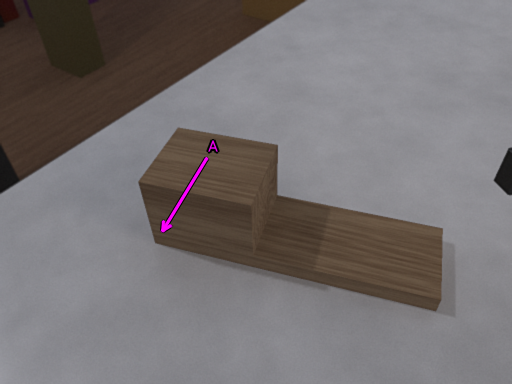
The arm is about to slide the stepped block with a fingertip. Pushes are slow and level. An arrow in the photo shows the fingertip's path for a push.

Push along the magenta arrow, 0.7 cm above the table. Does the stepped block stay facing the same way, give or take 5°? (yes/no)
no
